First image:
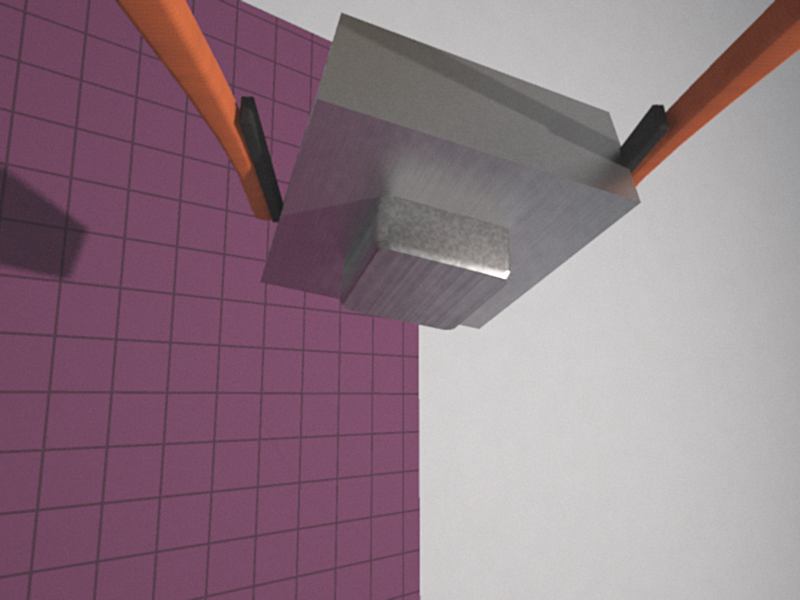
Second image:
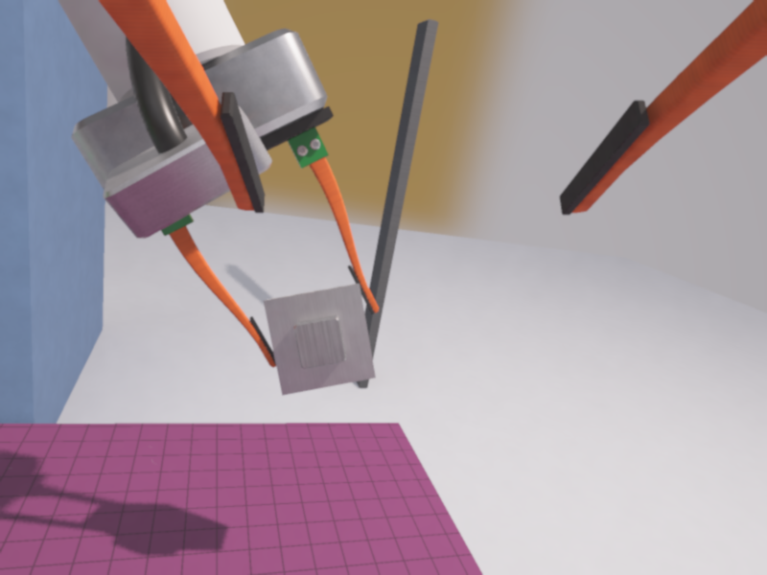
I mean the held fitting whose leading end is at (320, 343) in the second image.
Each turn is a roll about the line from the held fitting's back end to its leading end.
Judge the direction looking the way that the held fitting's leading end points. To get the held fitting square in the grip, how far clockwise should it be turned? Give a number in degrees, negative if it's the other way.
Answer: 17
